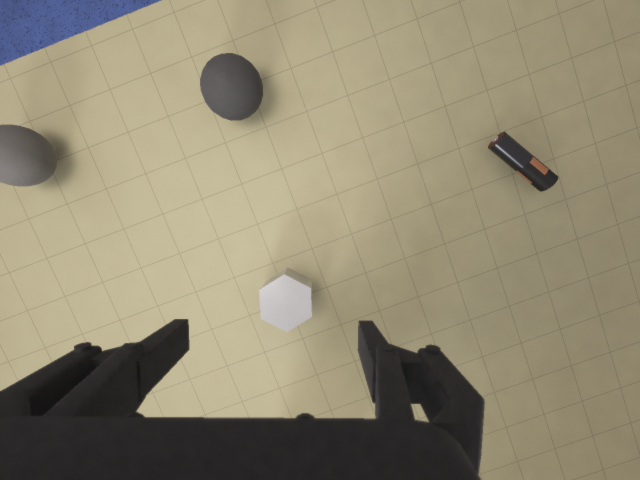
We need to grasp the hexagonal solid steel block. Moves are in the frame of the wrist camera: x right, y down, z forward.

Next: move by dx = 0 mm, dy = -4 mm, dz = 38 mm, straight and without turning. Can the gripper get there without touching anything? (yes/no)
yes

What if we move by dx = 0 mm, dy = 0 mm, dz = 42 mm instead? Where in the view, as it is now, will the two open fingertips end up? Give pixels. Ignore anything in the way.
(220, 312) and (349, 313)

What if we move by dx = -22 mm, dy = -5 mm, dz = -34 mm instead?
(77, 350) and (303, 352)

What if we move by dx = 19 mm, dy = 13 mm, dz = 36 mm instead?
(250, 337) and (384, 338)

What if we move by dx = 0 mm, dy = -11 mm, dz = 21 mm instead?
(206, 301) and (352, 302)

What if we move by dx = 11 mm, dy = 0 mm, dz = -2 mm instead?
(212, 336) and (383, 337)

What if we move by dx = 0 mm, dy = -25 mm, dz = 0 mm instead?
(189, 278) and (358, 279)

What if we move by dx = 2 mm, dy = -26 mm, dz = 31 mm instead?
(217, 268) and (354, 269)
